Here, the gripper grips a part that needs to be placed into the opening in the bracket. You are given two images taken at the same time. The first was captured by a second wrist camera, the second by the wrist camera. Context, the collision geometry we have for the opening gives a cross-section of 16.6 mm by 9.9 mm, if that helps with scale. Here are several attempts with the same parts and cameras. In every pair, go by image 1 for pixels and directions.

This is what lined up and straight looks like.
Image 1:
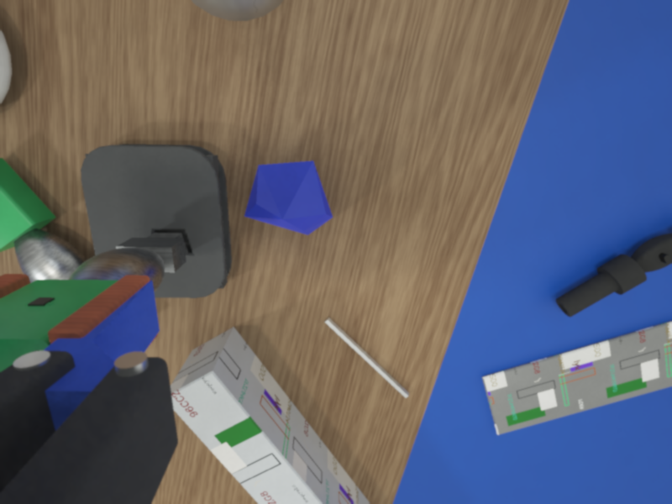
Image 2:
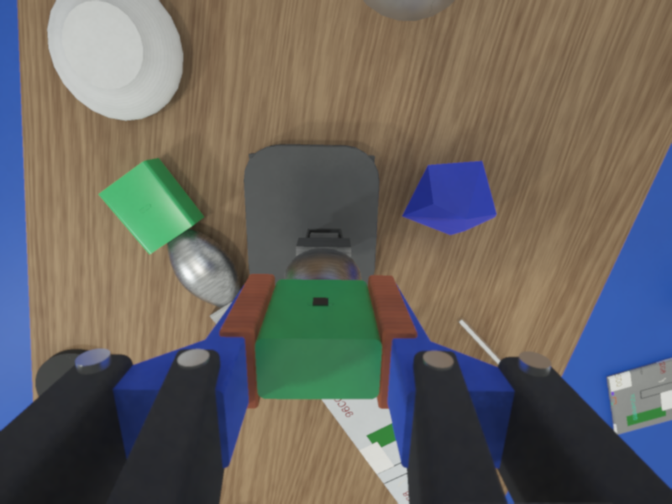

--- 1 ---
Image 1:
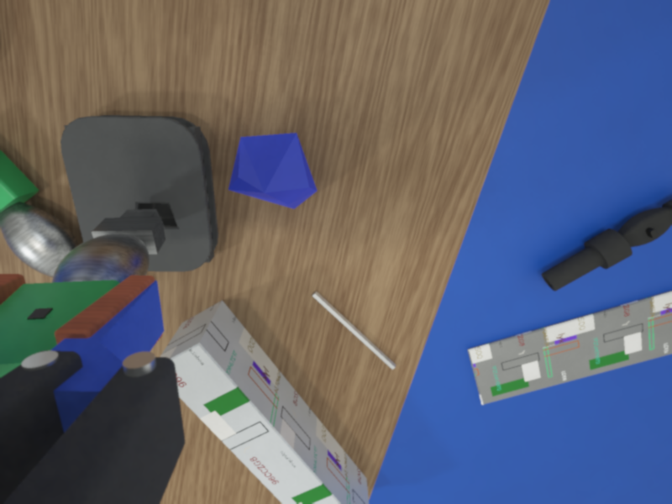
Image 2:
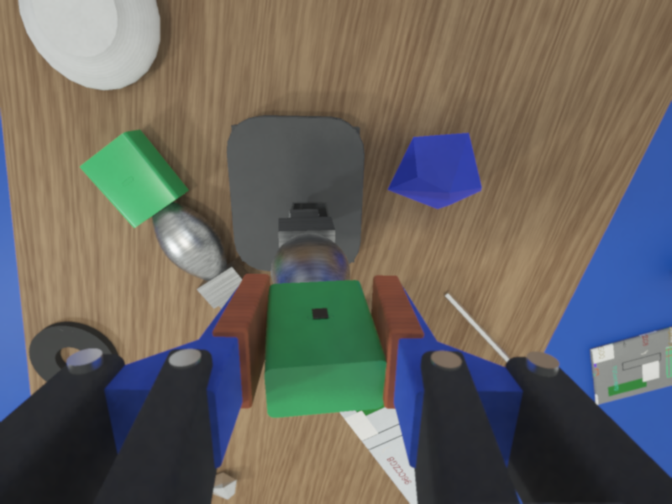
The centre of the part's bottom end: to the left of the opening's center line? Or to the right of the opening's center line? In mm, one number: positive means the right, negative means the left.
-2.0

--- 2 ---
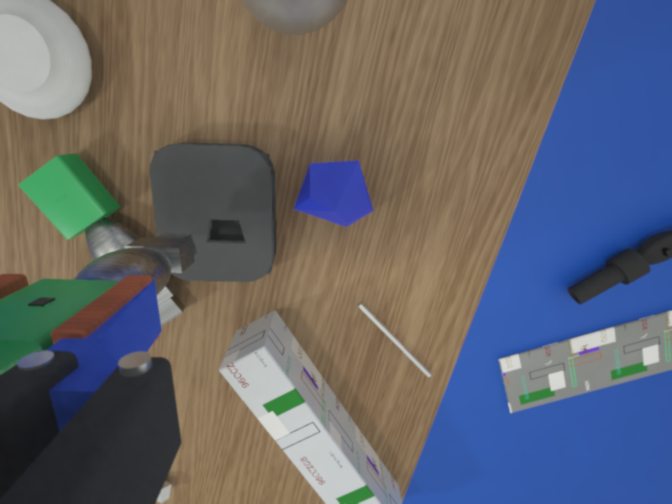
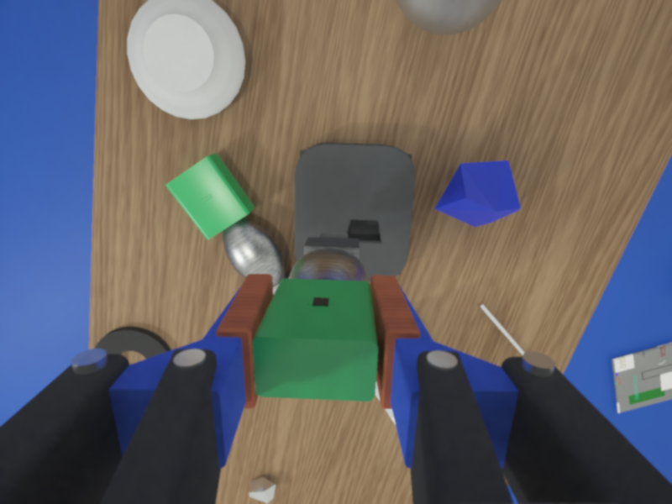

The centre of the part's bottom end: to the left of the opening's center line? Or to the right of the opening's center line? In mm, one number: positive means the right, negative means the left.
-13.6

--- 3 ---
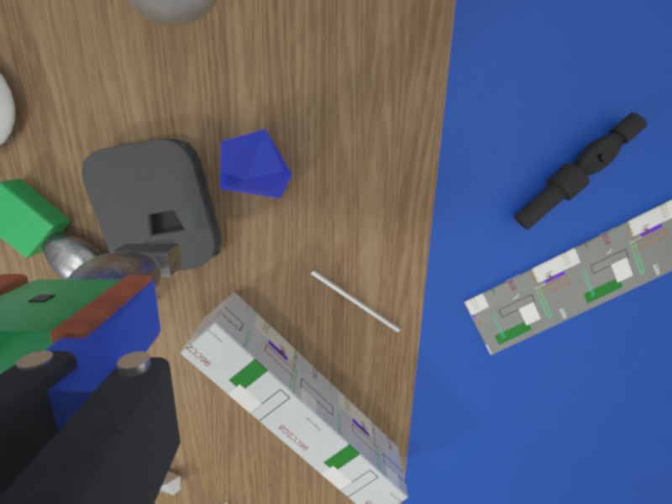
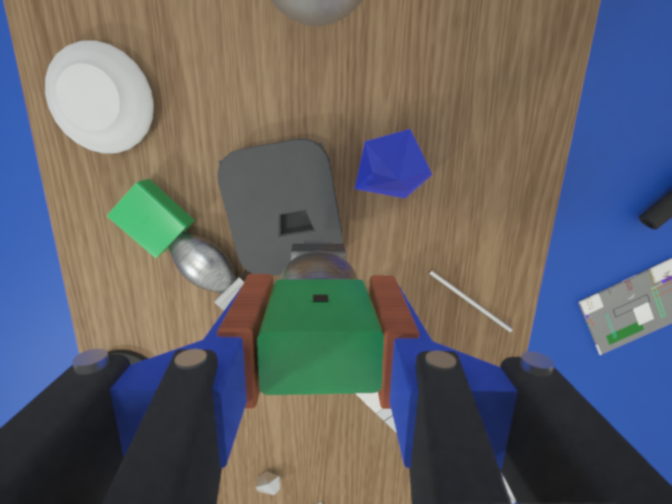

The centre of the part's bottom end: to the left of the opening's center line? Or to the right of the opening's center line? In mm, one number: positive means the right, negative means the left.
12.2

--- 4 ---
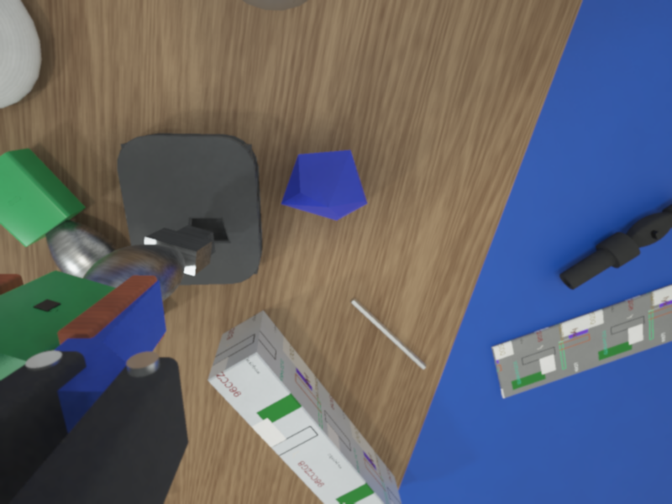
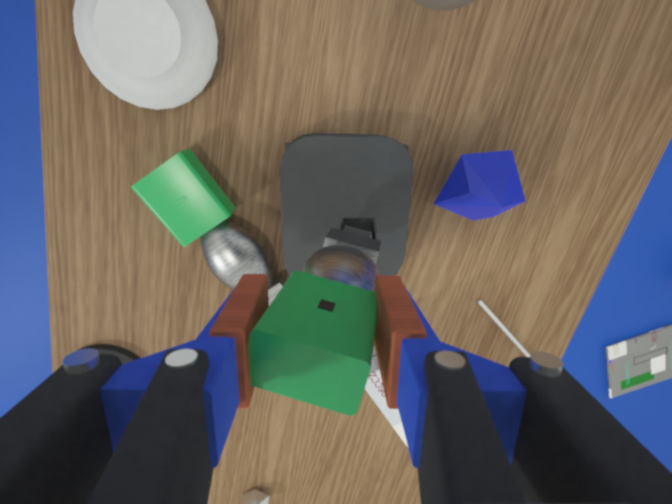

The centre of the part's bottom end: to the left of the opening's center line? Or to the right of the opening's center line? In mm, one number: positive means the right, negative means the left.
-1.6
